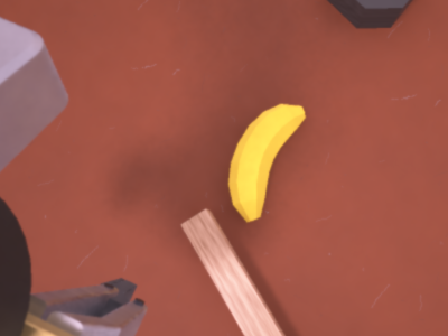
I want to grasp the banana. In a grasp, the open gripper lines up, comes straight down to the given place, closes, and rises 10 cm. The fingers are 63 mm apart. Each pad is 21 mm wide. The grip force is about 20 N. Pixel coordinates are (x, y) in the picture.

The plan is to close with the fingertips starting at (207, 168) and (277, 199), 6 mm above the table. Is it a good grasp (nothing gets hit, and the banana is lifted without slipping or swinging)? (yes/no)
yes
